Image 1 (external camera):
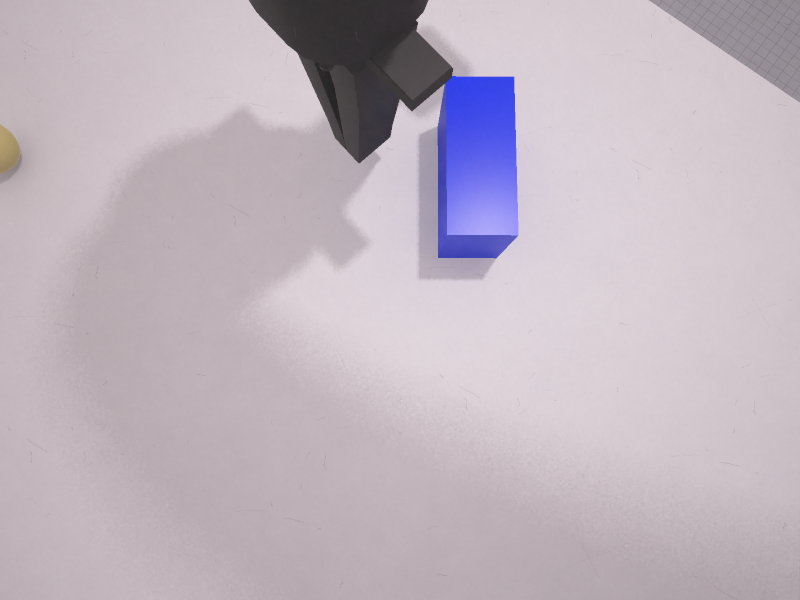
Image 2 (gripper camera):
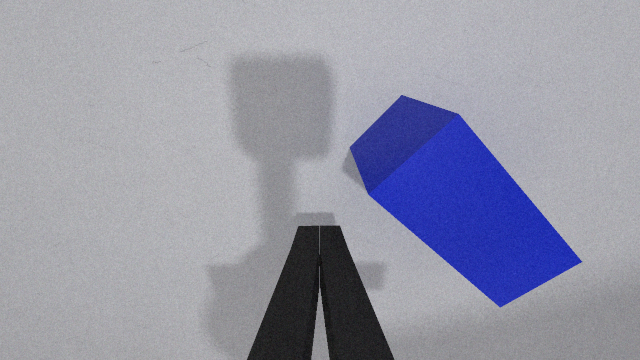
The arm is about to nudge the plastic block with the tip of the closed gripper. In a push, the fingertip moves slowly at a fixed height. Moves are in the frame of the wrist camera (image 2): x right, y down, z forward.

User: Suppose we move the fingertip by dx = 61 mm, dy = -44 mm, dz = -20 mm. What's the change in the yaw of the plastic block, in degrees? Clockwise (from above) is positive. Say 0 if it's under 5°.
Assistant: 53

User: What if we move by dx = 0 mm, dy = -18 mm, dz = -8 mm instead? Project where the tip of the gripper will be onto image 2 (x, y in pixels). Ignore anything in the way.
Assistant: [319, 211]
